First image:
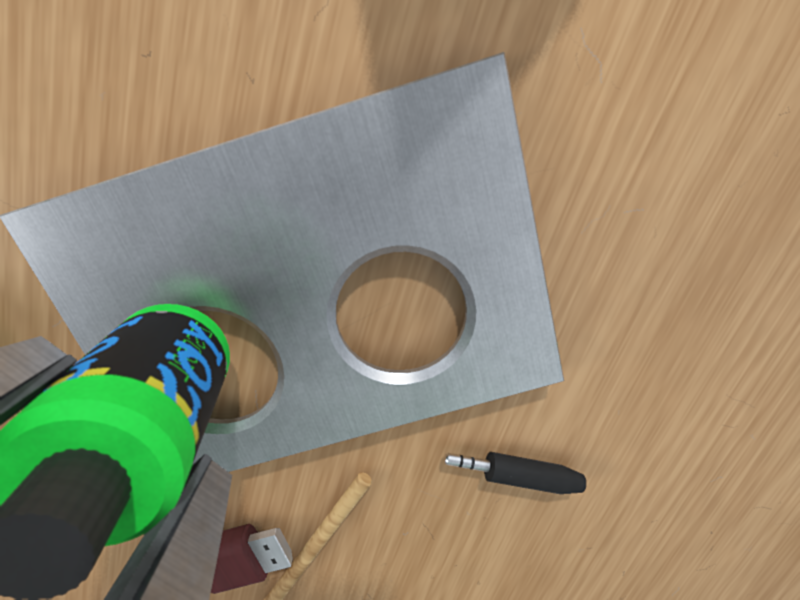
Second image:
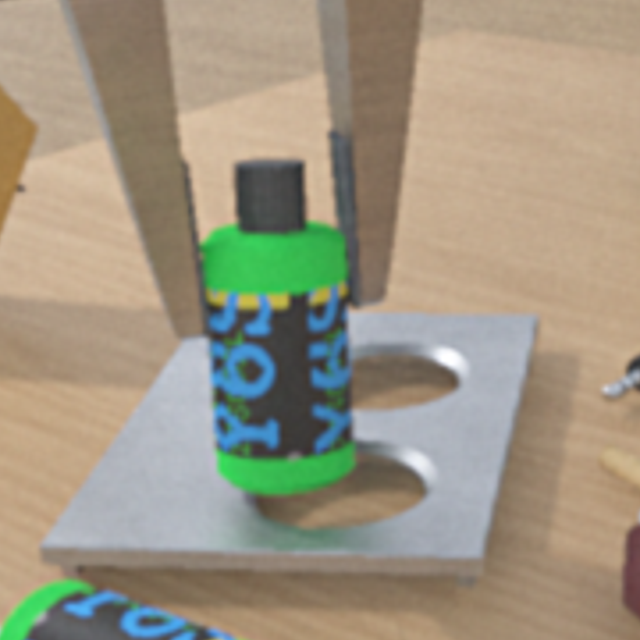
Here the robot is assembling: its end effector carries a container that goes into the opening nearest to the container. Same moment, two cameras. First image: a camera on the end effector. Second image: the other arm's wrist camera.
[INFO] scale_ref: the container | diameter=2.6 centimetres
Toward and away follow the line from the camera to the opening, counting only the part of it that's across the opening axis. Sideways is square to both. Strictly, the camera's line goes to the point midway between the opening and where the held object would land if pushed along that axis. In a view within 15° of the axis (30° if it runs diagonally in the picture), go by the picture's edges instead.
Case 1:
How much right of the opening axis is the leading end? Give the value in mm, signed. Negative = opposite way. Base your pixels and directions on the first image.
-9.9
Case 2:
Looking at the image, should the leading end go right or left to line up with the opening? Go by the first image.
right
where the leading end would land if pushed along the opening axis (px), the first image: (180, 346)
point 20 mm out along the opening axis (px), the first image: (177, 420)
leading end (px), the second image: (286, 475)
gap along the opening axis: 3.1 mm
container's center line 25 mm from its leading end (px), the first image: (137, 406)
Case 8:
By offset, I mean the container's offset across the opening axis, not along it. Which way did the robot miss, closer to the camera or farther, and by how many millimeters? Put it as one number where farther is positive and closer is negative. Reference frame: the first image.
-1.7 mm
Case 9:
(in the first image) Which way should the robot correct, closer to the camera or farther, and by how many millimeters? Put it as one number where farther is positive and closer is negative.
+1.7 mm
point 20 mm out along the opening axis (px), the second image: (331, 386)
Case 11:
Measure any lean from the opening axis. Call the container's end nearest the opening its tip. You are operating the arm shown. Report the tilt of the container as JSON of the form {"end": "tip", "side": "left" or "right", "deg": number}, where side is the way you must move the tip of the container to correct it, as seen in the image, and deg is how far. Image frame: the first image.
{"end": "tip", "side": "right", "deg": 5}
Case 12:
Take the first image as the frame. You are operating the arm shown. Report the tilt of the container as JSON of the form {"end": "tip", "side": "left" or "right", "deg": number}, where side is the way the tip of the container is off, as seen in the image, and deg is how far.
{"end": "tip", "side": "left", "deg": 5}
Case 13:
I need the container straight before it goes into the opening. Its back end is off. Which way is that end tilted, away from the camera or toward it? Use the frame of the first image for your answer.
Toward the camera.
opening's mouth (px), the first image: (210, 373)
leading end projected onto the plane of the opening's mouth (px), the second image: (288, 490)
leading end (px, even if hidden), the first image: (175, 352)
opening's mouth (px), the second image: (339, 481)
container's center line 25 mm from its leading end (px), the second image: (279, 347)
